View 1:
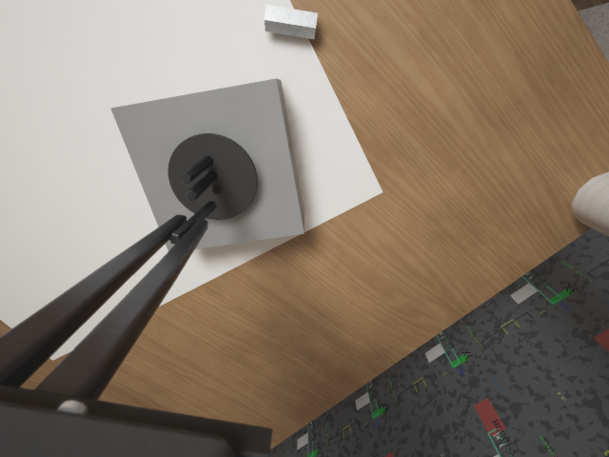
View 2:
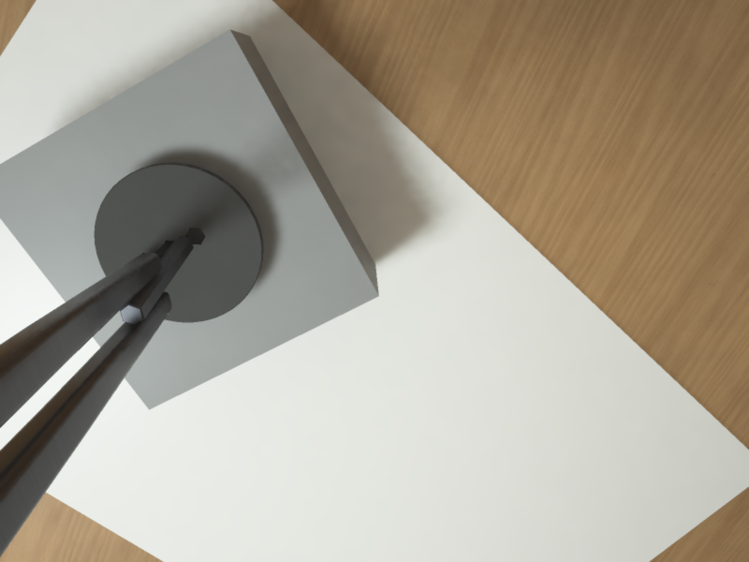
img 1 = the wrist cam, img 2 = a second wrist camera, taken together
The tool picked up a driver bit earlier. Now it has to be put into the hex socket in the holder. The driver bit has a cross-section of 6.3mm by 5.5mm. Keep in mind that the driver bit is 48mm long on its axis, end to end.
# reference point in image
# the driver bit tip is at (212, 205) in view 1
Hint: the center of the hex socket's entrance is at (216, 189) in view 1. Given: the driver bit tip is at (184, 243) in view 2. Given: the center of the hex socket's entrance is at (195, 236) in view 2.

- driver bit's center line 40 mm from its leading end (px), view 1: (182, 232)
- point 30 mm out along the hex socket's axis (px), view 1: (203, 205)
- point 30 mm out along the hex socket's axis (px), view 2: (170, 262)
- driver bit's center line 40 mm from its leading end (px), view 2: (143, 299)
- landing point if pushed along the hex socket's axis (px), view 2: (200, 227)
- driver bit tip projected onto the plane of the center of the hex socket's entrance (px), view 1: (220, 194)
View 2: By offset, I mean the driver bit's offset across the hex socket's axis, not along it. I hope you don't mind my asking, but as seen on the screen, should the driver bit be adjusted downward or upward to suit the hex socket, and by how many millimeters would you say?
Downward, 3 mm
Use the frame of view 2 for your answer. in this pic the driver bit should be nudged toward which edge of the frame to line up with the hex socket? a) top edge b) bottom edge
b
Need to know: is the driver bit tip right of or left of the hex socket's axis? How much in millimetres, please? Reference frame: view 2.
right, 2 mm
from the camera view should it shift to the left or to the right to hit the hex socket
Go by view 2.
to the left
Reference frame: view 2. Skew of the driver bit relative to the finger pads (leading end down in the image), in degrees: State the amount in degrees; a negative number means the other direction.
-4
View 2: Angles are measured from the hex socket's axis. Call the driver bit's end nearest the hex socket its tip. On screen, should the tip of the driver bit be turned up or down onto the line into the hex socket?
down
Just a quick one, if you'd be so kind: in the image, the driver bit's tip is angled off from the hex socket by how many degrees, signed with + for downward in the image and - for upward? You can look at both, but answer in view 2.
-5°
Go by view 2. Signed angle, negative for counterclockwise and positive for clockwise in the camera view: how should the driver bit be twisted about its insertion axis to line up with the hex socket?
-22°
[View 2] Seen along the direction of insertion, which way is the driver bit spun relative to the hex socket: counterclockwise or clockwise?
It's spun clockwise.
